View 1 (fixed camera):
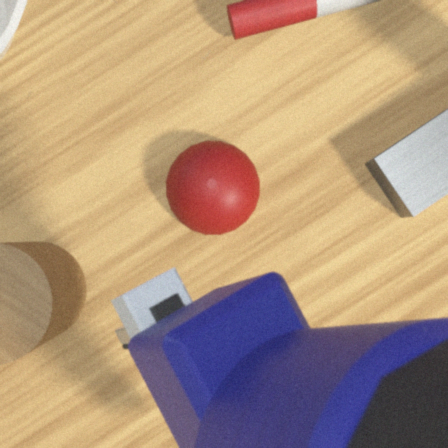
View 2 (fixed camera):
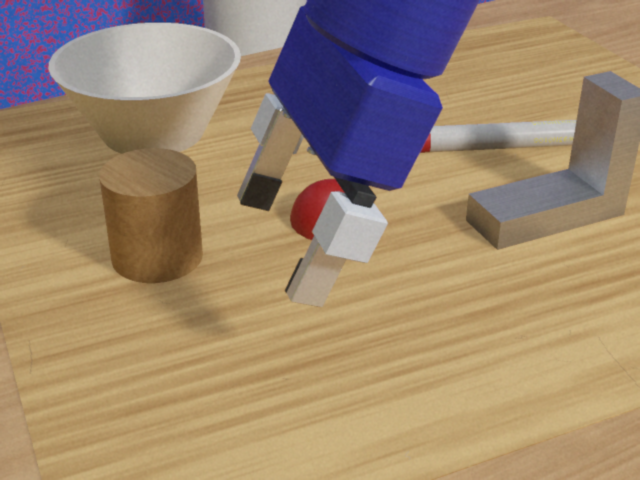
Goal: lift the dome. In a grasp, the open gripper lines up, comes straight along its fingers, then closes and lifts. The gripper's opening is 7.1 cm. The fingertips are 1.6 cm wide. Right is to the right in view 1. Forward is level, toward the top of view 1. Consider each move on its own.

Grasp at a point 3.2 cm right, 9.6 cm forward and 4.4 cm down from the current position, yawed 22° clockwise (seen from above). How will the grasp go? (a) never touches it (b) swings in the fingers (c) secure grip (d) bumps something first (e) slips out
d

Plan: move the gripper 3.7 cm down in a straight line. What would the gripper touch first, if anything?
Nothing

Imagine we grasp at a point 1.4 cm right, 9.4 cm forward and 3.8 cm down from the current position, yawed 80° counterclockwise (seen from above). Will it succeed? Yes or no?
Yes

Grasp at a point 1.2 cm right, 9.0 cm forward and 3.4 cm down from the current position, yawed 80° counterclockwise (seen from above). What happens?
It's held firmly, and lifts cleanly.
